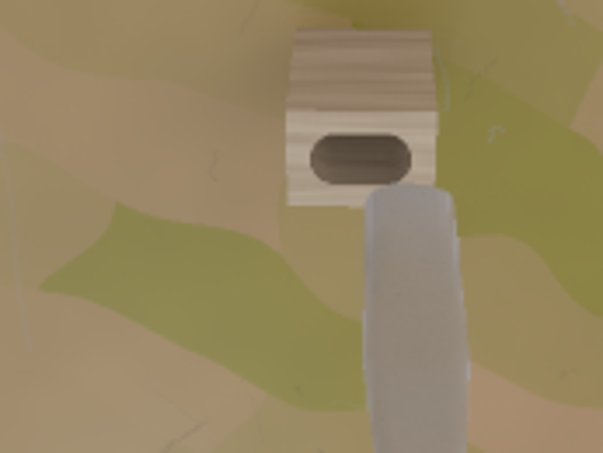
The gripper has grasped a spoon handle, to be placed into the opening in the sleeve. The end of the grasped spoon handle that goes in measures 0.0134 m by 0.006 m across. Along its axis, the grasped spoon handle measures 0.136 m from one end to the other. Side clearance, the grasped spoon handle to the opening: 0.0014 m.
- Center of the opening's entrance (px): x=360, y=159
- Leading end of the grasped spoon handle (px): x=408, y=194
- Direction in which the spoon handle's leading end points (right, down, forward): [0.00, -0.59, 0.81]
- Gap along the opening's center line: 1.20 cm
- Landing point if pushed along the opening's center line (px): x=407, y=161
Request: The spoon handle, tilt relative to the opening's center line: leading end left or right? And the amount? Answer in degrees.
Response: 0 degrees
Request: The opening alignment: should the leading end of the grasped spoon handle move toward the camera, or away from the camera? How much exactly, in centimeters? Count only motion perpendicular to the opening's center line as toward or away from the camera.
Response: Toward, 0.05 cm
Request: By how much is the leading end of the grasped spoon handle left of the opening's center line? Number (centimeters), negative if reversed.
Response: -0.73
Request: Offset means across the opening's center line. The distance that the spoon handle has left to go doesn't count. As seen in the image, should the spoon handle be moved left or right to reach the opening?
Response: Left
